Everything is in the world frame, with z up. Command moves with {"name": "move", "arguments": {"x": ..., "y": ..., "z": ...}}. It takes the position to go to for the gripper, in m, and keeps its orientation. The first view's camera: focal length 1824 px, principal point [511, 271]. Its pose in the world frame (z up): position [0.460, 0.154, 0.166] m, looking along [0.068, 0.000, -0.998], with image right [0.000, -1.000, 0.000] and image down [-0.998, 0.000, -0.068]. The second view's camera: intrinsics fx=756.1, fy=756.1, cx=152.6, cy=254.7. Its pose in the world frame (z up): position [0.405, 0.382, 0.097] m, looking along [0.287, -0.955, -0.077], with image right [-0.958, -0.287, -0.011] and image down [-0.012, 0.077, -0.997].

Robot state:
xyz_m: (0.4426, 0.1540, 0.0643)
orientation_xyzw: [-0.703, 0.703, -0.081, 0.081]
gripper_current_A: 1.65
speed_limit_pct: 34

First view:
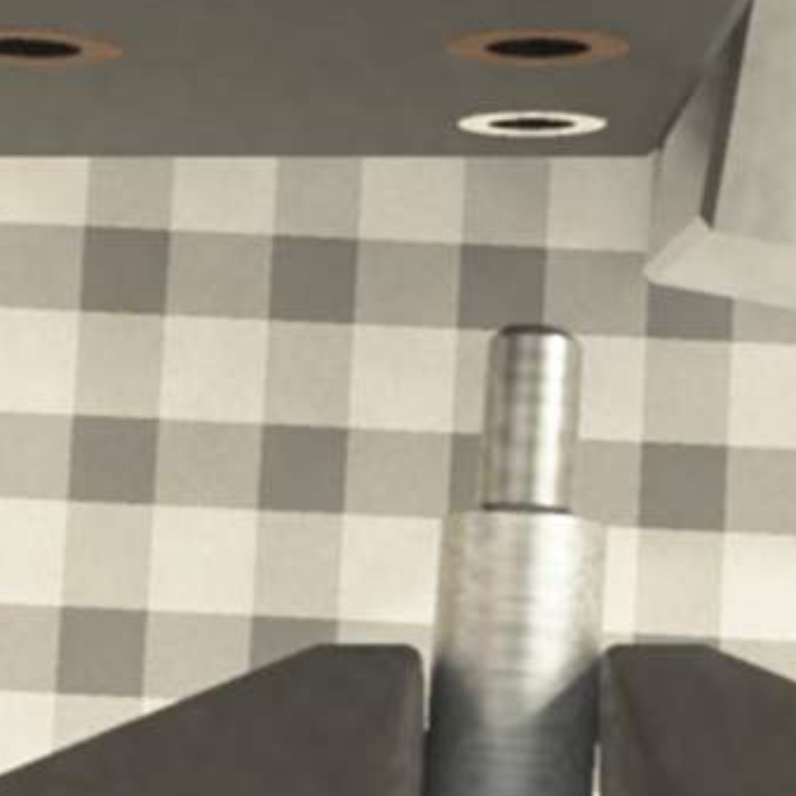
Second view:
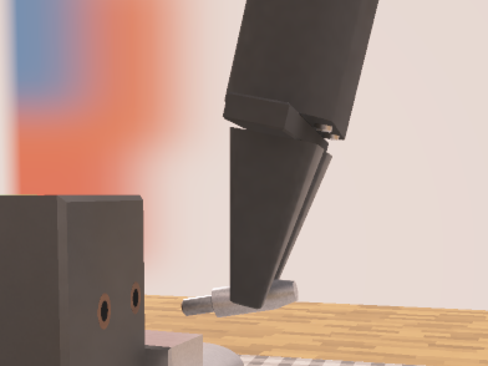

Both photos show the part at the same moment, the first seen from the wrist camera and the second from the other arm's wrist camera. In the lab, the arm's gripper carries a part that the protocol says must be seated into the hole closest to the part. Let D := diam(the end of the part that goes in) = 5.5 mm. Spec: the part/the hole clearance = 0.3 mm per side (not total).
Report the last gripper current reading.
1.65 A
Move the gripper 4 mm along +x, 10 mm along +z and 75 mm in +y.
{"name": "move", "arguments": {"x": 0.4466, "y": 0.2290, "z": 0.0743}}
